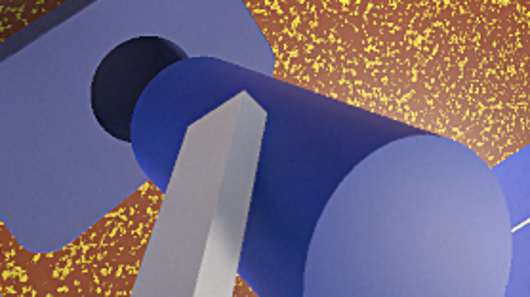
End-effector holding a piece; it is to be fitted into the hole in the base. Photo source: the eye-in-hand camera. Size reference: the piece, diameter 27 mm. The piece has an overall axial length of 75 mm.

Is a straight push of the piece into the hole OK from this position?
Yes. It's lined up and straight, so guide it straight in.

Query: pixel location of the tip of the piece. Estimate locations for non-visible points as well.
[198, 124]

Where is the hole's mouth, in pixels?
[145, 89]

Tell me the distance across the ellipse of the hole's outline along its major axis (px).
112 px

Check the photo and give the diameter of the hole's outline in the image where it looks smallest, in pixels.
101 px

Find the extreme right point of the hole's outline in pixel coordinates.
[196, 84]

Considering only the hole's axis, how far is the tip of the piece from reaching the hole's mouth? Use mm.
44 mm

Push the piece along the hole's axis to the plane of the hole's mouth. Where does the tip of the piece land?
[145, 89]
